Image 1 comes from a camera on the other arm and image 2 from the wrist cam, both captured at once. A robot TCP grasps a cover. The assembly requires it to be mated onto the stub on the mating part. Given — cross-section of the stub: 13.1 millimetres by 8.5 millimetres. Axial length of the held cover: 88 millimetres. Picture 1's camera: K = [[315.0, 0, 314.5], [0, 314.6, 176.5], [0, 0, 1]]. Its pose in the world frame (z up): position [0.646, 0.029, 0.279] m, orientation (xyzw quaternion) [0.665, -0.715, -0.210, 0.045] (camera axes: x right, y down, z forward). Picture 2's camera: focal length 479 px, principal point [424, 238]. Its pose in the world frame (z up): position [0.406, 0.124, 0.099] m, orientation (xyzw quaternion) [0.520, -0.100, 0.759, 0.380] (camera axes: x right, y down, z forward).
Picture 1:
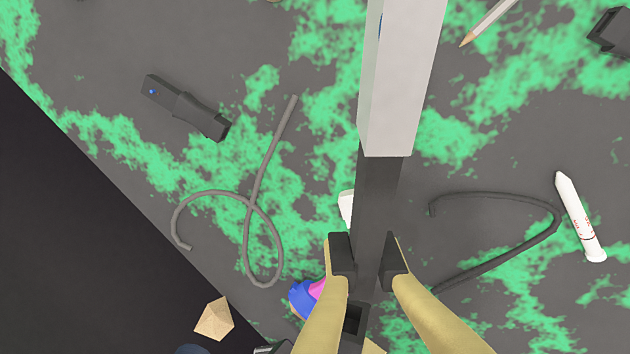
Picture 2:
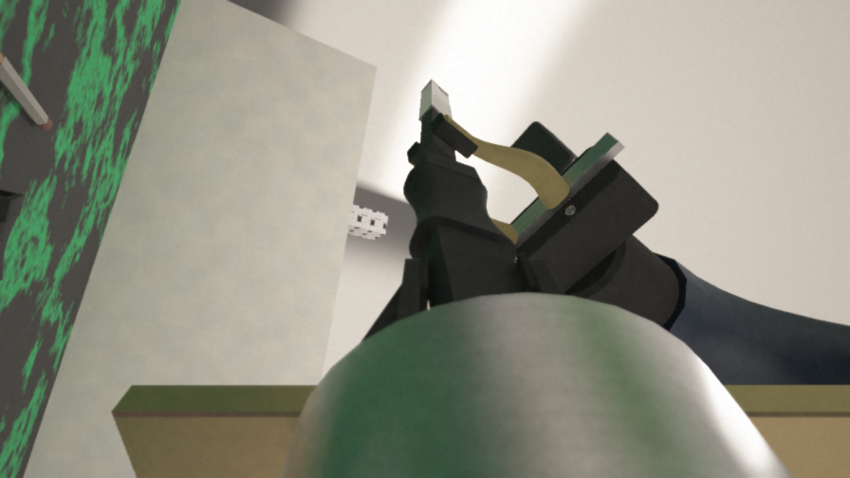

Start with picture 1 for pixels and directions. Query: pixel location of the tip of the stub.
[358, 284]
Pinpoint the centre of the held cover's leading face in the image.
[349, 318]
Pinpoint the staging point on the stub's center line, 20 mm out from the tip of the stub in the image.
[354, 310]
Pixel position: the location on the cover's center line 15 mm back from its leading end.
[346, 336]
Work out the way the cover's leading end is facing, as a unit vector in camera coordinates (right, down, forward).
[0.03, -0.83, -0.56]
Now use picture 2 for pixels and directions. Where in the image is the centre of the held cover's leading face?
[441, 178]
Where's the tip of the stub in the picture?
[437, 159]
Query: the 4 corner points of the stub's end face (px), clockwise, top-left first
[432, 140], [457, 161], [443, 176], [418, 156]
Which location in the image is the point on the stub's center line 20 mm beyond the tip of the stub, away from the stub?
[438, 175]
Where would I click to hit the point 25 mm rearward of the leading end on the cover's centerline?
[450, 208]
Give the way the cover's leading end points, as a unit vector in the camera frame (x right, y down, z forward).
[-0.08, -0.48, 0.87]
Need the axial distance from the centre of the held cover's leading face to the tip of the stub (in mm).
26.5
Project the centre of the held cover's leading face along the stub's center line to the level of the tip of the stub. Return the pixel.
[440, 156]
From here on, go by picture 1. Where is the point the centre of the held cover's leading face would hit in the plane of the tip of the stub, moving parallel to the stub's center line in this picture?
[354, 284]
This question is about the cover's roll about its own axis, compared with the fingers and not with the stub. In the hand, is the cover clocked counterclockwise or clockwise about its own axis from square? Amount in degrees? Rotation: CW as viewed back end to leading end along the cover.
21.2 degrees clockwise
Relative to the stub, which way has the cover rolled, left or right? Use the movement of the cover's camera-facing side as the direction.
Left
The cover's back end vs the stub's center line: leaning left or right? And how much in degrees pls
0.3 degrees left
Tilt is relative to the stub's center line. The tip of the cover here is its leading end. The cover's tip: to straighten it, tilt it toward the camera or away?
Toward, by 5.6°.
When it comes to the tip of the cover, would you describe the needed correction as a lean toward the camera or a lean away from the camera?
Toward
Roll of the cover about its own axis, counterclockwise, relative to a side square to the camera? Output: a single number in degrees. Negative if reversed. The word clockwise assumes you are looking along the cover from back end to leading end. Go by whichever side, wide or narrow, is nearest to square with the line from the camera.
4.1
